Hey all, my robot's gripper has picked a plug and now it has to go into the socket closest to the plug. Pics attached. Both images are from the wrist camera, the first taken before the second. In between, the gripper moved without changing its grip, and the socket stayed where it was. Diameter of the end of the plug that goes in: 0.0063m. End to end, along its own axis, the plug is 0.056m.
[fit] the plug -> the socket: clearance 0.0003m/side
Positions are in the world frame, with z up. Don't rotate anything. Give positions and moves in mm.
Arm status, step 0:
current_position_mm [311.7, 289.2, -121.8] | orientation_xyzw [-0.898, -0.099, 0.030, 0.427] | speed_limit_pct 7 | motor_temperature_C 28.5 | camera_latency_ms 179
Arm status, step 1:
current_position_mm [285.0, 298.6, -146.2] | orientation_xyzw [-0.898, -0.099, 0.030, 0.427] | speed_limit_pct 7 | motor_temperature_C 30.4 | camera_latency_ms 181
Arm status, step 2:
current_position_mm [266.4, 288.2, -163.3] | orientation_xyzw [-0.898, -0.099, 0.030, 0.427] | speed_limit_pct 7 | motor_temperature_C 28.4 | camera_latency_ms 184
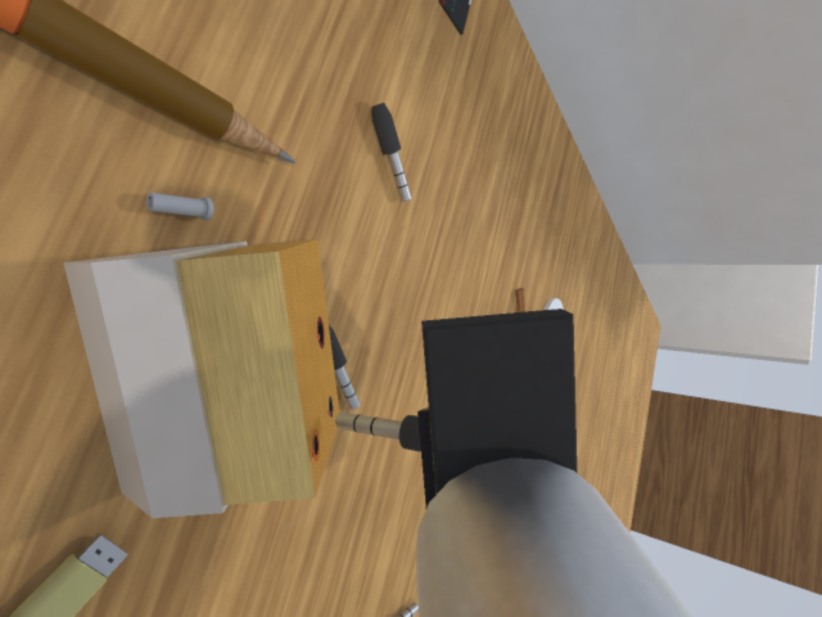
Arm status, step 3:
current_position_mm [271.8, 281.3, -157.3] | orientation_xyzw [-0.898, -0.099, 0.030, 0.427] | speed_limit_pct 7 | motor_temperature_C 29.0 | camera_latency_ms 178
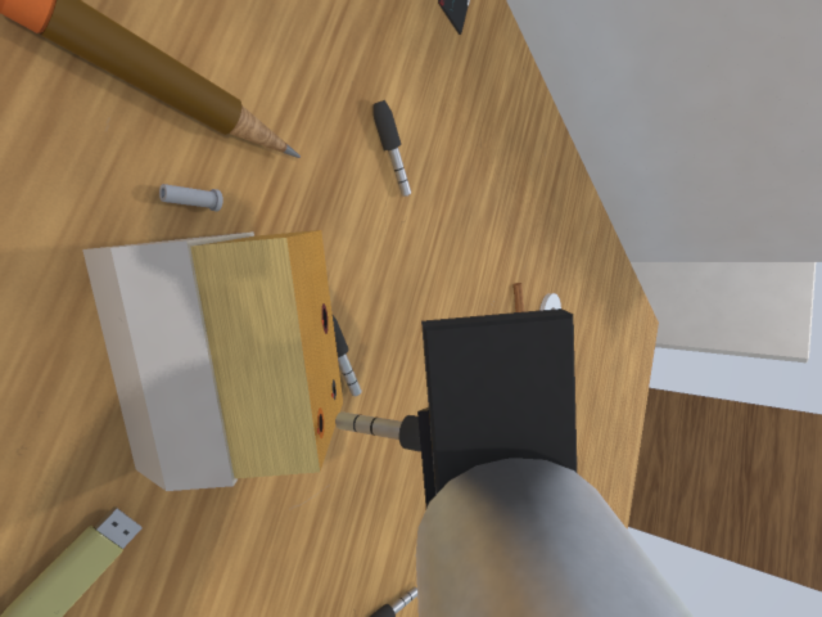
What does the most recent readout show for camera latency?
178 ms
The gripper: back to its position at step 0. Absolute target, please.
[311.7, 289.2, -121.8]
